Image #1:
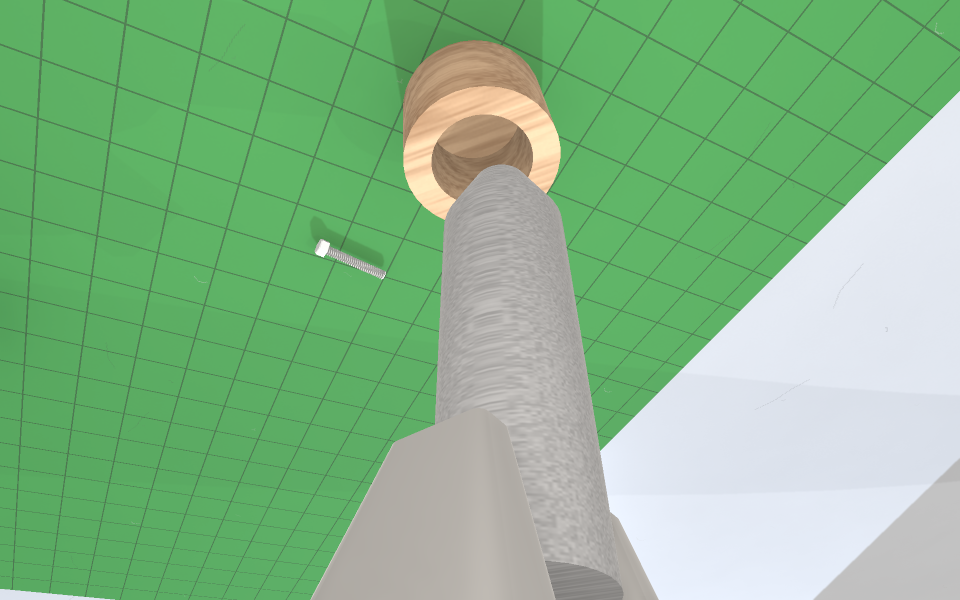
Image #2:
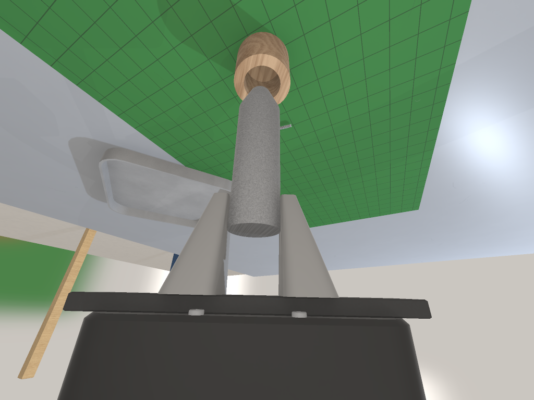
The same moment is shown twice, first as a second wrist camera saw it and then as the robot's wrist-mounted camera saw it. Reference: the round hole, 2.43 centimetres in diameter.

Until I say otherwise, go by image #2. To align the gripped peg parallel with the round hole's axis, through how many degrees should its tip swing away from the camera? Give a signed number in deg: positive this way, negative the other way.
5.4
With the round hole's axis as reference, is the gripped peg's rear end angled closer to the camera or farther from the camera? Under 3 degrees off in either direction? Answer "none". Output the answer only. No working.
Farther
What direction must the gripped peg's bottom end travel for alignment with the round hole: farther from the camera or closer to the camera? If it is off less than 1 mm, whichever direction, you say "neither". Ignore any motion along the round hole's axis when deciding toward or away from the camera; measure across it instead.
Farther
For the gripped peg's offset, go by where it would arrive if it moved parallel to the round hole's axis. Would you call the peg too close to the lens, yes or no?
Yes
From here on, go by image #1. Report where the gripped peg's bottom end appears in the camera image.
(500, 188)
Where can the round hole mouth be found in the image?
(482, 162)
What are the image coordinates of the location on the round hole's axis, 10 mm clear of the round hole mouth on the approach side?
(486, 184)
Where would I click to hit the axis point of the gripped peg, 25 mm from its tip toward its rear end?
(505, 265)
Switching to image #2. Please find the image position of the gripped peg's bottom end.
(260, 94)
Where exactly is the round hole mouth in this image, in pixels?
(262, 84)
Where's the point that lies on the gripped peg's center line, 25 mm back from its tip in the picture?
(258, 126)
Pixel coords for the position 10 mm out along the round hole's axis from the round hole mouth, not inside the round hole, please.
(261, 94)
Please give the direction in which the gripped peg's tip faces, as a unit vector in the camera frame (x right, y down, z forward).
[0.02, -0.91, 0.41]
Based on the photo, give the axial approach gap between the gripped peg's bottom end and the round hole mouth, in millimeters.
16.1
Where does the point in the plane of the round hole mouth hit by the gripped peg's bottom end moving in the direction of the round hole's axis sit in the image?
(260, 79)
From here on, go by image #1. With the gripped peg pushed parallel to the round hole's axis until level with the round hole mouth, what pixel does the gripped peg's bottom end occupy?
(492, 151)
